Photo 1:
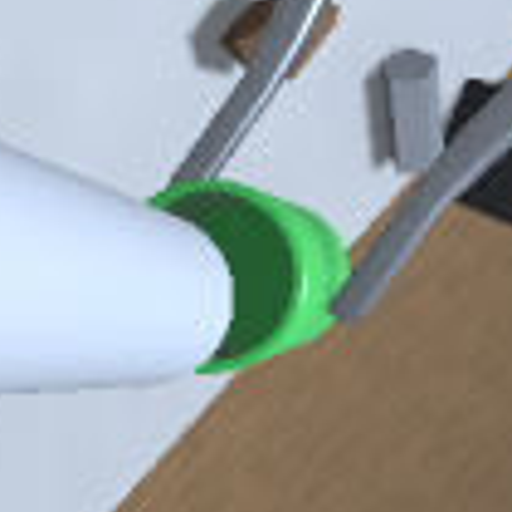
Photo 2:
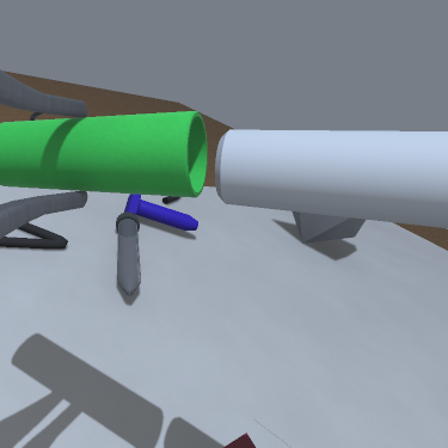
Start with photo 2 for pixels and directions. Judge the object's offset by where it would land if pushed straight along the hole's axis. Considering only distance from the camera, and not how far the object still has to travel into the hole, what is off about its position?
It is too far from the camera
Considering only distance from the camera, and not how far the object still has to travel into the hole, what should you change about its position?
Move it closer to the camera
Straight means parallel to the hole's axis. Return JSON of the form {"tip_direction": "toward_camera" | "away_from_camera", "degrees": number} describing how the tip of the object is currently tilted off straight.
{"tip_direction": "away_from_camera", "degrees": 2}
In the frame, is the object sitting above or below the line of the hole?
Below
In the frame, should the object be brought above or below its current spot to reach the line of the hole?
Above
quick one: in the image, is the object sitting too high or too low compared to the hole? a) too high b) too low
b
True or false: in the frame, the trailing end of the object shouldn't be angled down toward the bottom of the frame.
True
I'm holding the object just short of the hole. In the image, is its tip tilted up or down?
Up
